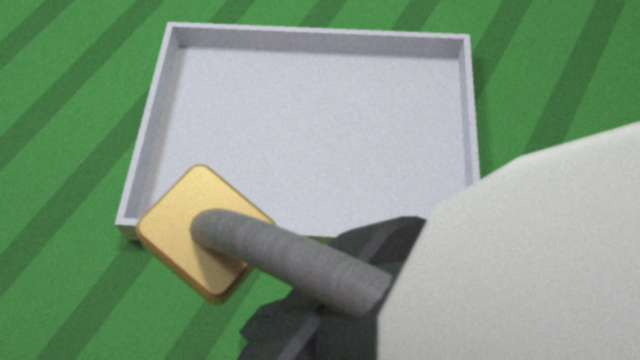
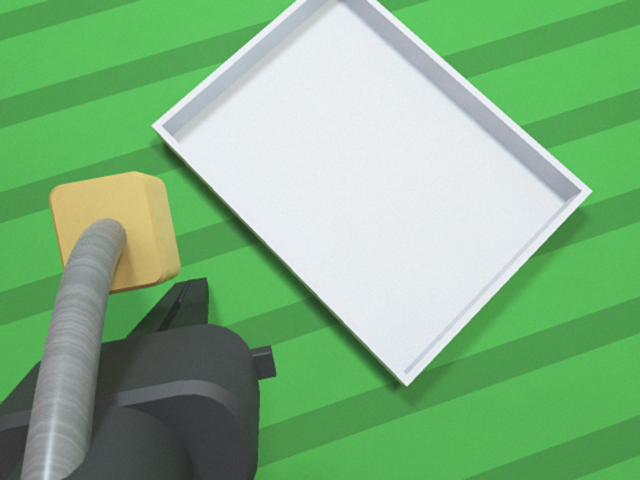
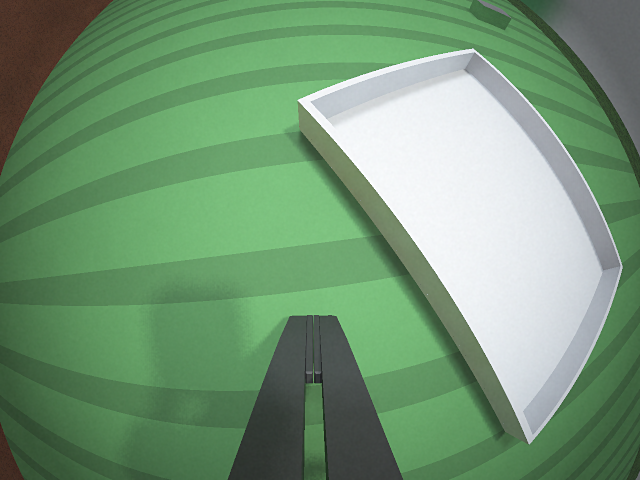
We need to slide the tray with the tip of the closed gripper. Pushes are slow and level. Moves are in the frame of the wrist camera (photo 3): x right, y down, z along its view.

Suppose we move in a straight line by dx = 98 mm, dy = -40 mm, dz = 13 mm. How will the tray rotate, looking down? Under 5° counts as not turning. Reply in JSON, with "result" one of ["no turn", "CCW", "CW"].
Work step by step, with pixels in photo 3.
The push goes from (313, 319) to (504, 220).
In photo 3, it goes mostly right.
The center of mass is at (516, 209).
The push's line passes through the center of mass.
Pushing right, through the center of mass, slides it with almost no turn.
Answer: {"result": "no turn"}

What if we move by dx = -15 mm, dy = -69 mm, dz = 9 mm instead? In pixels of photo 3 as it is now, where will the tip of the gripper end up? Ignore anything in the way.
(278, 150)
